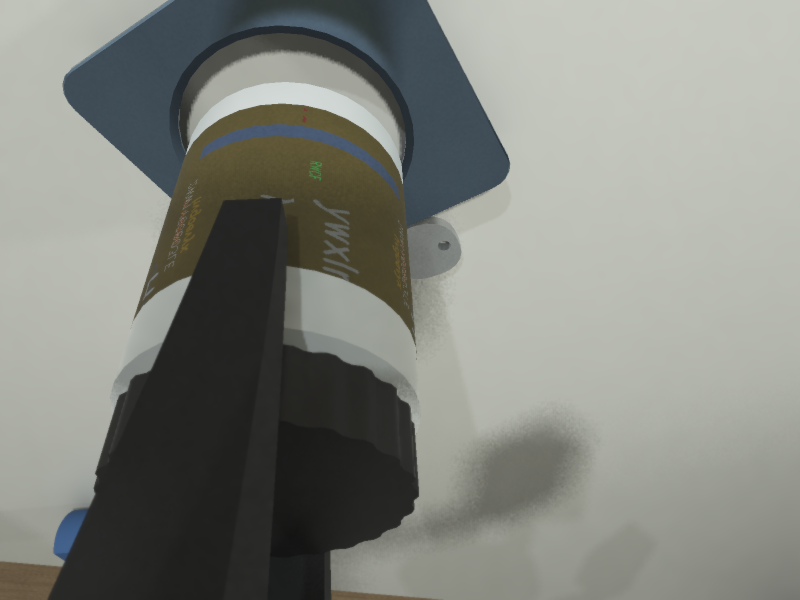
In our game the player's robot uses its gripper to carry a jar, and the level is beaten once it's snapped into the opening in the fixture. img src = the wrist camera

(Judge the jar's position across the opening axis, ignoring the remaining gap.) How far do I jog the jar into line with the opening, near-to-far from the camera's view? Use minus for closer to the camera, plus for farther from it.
-1.4 mm
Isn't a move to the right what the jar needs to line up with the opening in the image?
No
